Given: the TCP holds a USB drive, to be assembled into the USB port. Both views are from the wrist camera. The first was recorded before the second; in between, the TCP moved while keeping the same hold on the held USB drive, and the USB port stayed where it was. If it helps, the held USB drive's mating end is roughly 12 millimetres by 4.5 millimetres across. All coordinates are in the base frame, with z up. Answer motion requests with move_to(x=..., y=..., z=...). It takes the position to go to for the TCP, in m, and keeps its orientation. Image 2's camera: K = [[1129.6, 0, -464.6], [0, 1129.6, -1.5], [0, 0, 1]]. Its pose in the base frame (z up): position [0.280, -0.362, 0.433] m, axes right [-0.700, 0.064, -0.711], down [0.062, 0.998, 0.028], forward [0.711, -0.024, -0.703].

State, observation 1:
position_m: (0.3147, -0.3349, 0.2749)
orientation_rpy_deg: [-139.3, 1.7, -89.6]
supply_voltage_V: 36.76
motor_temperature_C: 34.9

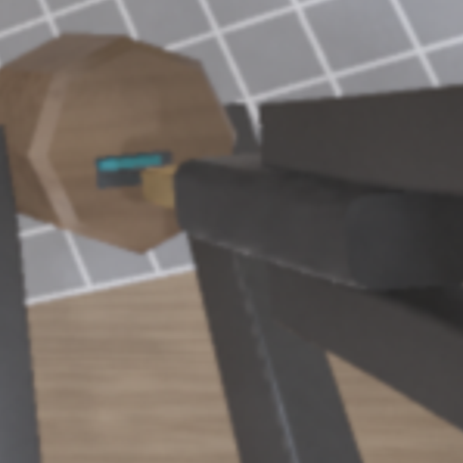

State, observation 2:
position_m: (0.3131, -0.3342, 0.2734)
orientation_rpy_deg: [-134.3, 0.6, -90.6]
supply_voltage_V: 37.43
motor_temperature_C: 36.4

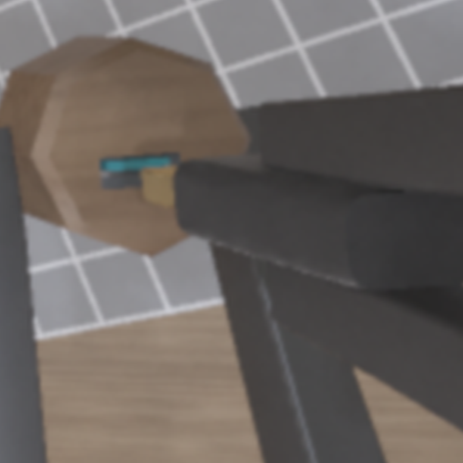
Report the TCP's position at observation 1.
(0.3147, -0.3349, 0.2749)
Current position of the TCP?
(0.3131, -0.3342, 0.2734)
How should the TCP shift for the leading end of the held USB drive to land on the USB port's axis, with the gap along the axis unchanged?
move_to(x=0.3131, y=-0.3342, z=0.2734)
